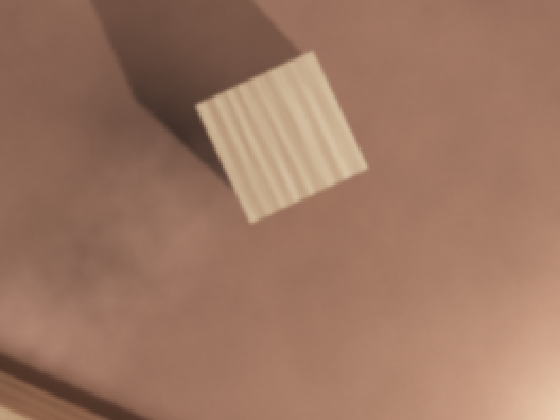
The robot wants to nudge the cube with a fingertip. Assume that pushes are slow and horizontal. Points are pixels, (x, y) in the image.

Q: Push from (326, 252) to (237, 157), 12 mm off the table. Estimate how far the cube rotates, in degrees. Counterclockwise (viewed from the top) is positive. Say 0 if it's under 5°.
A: -51
